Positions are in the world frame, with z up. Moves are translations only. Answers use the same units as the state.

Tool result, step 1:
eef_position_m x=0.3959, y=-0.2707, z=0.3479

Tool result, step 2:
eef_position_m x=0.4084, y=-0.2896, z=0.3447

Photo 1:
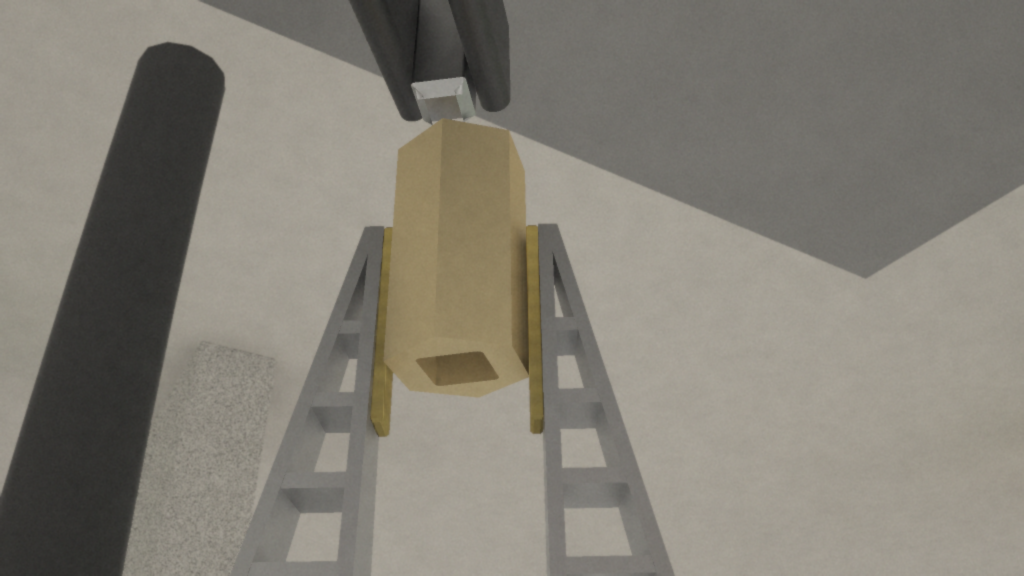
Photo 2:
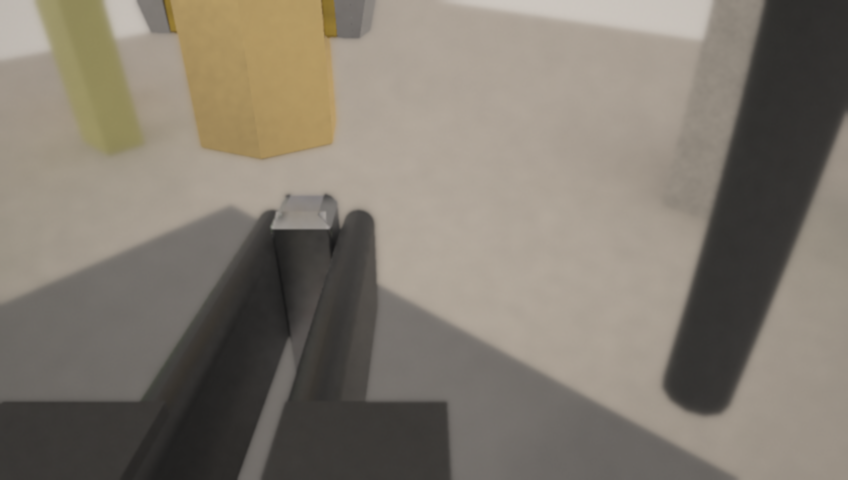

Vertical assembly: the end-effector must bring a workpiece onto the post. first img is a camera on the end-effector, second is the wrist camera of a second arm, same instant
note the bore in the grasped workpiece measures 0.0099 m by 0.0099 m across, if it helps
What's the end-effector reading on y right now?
-0.2896 m
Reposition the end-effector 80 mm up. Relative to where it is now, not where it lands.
x=0.0000, y=0.0000, z=0.0800
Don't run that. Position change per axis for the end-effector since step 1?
x=0.0125, y=-0.0189, z=-0.0032
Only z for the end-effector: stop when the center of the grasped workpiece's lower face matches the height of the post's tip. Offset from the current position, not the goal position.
x=0.0000, y=0.0000, z=-0.0113
